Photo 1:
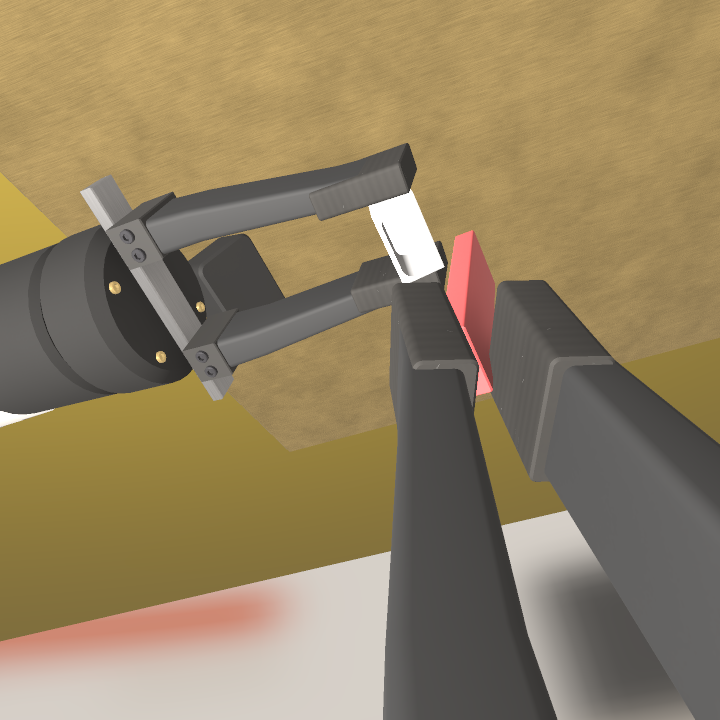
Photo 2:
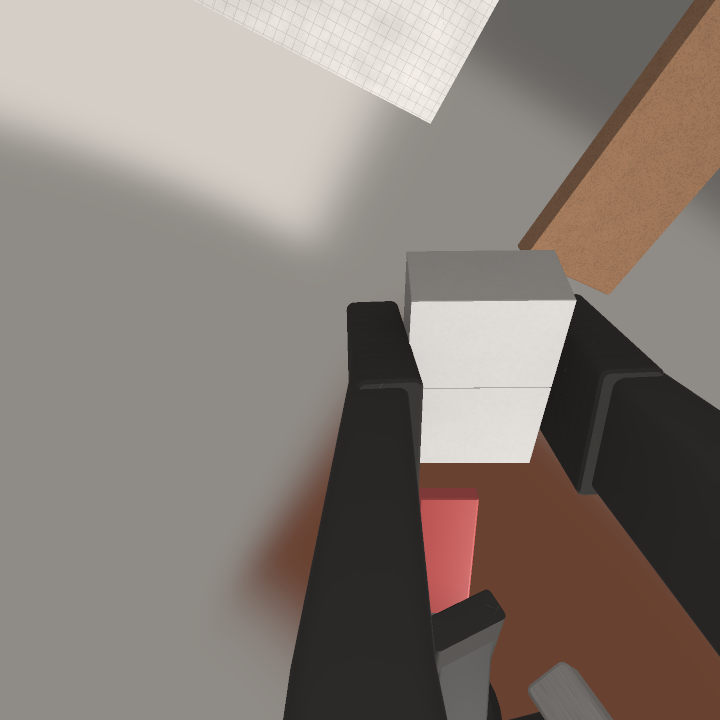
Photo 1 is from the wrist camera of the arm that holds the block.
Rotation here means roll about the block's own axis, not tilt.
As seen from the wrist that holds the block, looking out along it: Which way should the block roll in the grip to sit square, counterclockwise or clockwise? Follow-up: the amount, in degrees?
clockwise, 27°

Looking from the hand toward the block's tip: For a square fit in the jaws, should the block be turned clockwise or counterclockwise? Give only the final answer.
clockwise

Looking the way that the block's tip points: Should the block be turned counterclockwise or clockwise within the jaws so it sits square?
clockwise

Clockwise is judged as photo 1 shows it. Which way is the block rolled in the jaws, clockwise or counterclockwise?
counterclockwise
